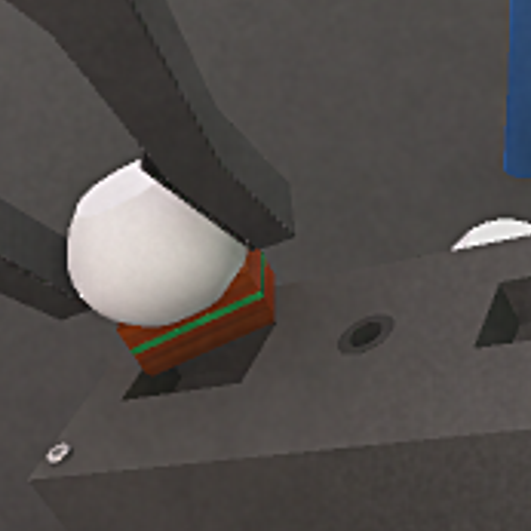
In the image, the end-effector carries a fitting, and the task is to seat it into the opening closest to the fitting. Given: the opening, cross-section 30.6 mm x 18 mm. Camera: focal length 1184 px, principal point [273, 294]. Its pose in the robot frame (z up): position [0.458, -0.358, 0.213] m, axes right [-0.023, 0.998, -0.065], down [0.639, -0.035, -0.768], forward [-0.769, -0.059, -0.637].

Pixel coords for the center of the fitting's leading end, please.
[214, 329]

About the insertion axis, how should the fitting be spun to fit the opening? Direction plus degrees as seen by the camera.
CW 24°

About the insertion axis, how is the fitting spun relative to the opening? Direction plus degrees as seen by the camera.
CCW 24°

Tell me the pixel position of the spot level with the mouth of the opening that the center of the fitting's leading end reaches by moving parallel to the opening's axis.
[217, 332]

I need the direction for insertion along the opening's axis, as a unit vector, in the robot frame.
[0.15, 0.41, -0.90]

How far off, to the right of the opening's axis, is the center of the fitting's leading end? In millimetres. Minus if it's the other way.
6.5

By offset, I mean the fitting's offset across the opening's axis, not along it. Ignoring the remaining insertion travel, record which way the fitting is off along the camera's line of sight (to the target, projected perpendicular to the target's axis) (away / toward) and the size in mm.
Away, 6.7 mm

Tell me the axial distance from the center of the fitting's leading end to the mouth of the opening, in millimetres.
0.9

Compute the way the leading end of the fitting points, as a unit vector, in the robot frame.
[0.15, 0.41, -0.90]

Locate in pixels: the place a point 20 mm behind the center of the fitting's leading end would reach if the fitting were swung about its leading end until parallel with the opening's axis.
[165, 251]

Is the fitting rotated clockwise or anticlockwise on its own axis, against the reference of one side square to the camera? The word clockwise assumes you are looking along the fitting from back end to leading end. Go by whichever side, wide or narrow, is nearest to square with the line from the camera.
Clockwise

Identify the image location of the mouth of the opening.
[197, 362]

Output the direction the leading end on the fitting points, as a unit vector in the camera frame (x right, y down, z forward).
[0.46, 0.78, 0.43]

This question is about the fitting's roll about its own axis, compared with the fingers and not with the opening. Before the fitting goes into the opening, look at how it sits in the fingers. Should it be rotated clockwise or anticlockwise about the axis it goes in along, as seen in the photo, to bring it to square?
It should be rotated clockwise.

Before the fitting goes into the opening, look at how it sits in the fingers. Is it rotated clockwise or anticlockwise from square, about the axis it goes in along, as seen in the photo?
It's rotated anticlockwise from square.
